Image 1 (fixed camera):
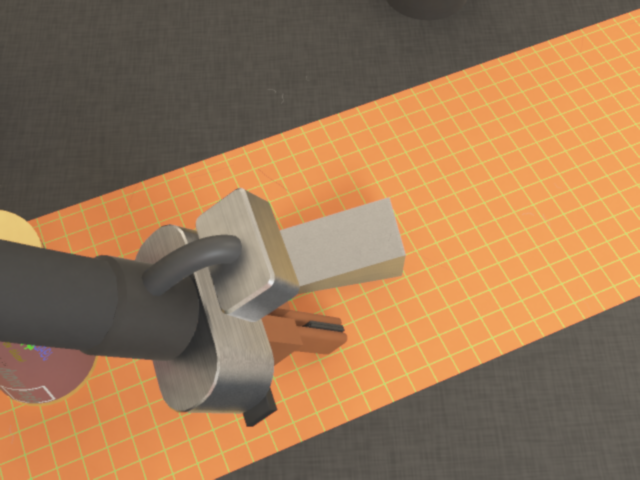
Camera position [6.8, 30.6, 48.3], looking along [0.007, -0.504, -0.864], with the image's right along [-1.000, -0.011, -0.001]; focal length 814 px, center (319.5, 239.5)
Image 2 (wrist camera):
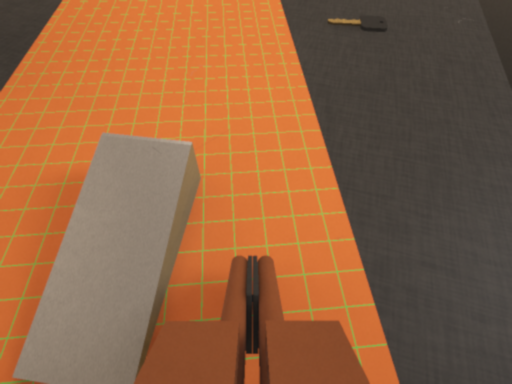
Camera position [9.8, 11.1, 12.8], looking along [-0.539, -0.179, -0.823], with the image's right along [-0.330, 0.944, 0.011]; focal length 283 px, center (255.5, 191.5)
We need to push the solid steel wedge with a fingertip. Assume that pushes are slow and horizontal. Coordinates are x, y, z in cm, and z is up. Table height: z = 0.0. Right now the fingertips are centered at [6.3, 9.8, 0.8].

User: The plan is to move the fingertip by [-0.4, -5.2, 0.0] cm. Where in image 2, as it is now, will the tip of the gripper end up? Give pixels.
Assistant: [151, 232]

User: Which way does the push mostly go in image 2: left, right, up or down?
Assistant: left

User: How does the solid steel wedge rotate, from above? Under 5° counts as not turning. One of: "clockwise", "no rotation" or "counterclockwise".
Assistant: no rotation

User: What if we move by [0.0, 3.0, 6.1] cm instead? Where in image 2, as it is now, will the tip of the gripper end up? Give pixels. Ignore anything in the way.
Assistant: [376, 237]

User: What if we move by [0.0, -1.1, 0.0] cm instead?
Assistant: [228, 270]
